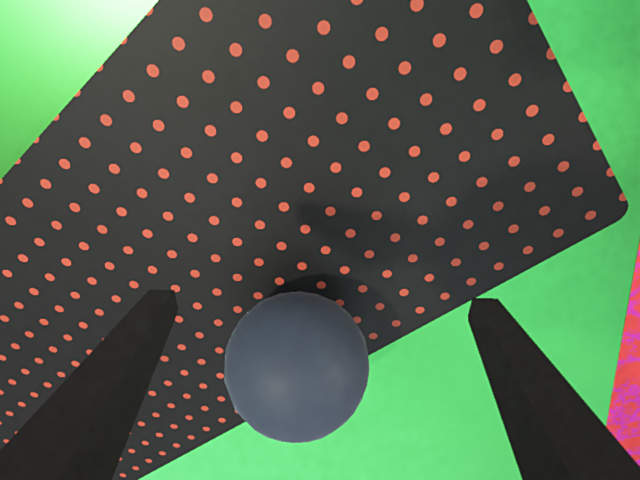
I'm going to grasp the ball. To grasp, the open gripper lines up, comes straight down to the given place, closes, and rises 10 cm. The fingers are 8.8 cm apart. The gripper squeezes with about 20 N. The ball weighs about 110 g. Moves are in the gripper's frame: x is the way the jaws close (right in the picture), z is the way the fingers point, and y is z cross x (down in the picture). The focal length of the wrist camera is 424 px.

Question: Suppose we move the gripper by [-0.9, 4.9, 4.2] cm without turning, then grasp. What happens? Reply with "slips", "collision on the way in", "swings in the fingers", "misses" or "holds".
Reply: slips

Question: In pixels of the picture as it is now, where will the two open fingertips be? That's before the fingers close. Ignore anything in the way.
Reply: [202, 324] and [400, 330]

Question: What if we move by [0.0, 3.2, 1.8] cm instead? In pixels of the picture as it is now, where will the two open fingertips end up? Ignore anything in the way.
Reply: [204, 335] and [439, 341]

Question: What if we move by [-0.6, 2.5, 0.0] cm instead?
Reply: [169, 358] and [435, 365]
